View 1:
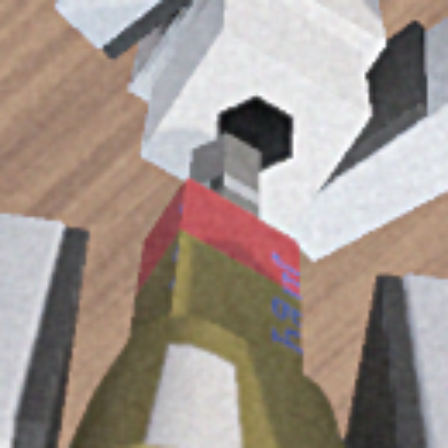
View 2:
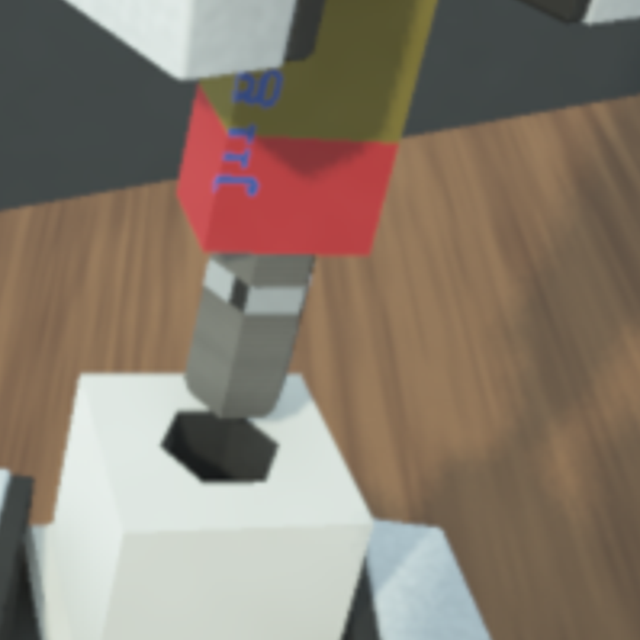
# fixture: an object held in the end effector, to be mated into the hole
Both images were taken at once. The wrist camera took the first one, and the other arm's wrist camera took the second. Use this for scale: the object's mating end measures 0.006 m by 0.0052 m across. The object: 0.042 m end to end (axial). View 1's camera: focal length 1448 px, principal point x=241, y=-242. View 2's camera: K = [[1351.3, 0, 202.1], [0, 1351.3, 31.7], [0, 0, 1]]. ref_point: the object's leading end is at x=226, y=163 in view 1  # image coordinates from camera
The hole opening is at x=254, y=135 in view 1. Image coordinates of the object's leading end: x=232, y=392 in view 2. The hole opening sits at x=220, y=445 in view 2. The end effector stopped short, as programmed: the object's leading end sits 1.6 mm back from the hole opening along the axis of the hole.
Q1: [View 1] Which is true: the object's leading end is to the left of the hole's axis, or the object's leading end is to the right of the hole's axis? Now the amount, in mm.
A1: left, 2.1 mm
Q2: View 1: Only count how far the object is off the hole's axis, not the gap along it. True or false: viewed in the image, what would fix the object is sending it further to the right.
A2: True
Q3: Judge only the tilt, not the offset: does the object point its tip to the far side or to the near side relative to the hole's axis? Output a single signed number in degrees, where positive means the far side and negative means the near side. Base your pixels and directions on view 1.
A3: 0
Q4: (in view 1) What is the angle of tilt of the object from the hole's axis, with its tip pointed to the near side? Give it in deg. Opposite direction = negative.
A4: 0
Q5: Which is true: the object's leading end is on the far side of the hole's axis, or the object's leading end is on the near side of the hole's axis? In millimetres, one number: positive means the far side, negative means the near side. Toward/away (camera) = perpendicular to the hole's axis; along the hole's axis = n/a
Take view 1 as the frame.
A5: 1.6
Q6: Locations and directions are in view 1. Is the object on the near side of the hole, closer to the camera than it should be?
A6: No
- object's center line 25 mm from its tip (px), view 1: x=212, y=372
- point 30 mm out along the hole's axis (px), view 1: x=248, y=388
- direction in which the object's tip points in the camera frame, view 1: [0.02, -0.22, 0.97]
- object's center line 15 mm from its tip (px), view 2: x=287, y=153
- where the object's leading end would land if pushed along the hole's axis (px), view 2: x=226, y=416
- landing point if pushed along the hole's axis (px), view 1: x=226, y=152
